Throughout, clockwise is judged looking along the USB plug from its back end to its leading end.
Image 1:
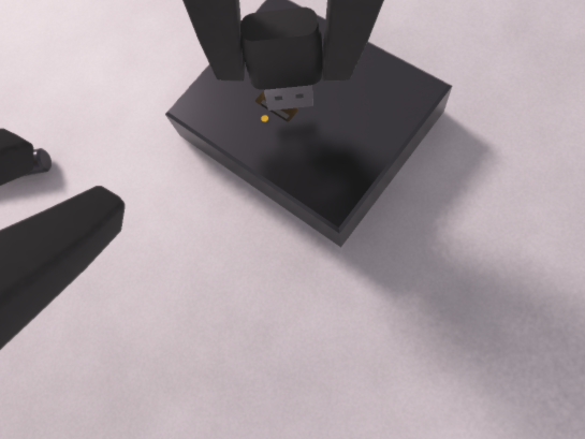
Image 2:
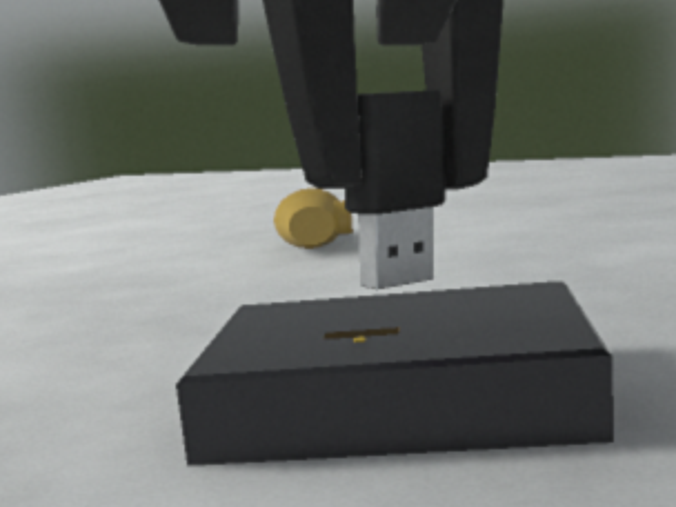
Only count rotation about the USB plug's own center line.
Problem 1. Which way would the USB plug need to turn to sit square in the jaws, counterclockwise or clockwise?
Clockwise
